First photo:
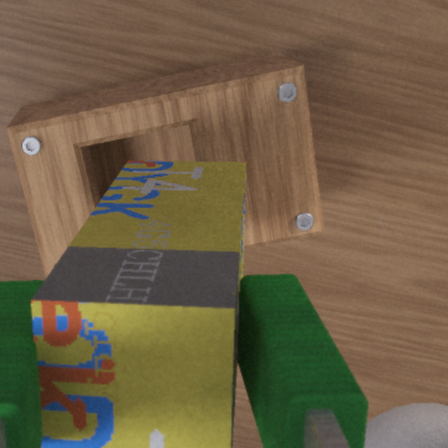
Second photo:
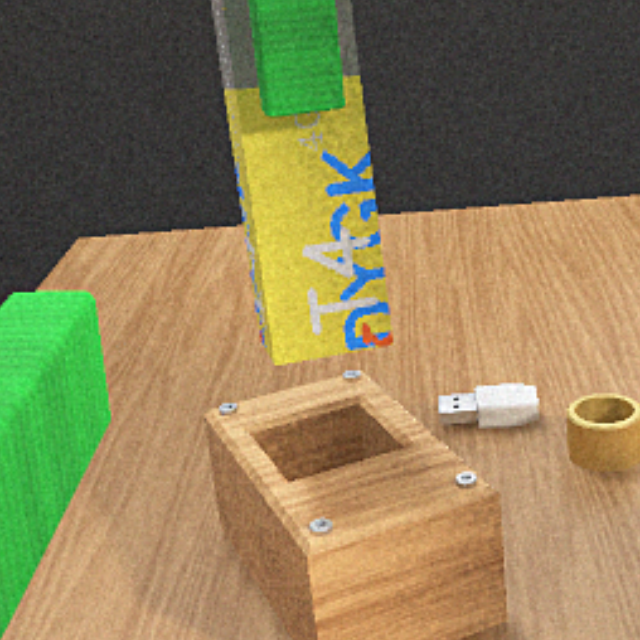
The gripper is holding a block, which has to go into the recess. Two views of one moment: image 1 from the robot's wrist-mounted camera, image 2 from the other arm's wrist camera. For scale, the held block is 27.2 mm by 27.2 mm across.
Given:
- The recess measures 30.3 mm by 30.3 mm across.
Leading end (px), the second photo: [324, 342]
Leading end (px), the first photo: [186, 218]
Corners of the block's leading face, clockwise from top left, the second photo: [260, 341], [368, 322], [393, 344], [275, 365]
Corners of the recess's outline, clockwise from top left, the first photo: [80, 148], [194, 124], [213, 233], [105, 254]
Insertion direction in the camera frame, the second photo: [0.07, 0.94, 0.34]
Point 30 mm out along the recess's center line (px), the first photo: [152, 225]
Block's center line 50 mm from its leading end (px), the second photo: [295, 131]
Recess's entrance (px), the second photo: [325, 435]
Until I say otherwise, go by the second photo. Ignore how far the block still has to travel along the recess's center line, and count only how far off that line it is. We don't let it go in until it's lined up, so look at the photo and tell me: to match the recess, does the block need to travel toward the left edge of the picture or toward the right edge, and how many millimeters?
Toward the left edge, 2.2 mm
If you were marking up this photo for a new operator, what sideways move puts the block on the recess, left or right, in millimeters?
Left, 2.2 mm
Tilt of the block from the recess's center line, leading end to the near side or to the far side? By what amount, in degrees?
Near side, 9.6 degrees
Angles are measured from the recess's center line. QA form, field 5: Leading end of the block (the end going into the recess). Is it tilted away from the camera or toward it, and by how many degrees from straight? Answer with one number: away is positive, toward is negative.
-9.6°
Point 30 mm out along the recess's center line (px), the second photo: [313, 325]
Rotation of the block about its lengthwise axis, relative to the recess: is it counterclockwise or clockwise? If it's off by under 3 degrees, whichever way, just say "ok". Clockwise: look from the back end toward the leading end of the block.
Clockwise
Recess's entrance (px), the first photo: [148, 191]
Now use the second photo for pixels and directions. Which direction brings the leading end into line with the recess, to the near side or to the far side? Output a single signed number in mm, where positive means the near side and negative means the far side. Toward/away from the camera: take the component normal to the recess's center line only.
-7.8
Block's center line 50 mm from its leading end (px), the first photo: [161, 301]
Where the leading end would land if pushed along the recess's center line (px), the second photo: [336, 449]
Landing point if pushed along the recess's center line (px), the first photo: [178, 186]
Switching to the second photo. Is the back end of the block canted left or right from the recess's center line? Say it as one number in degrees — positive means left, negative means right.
1.2
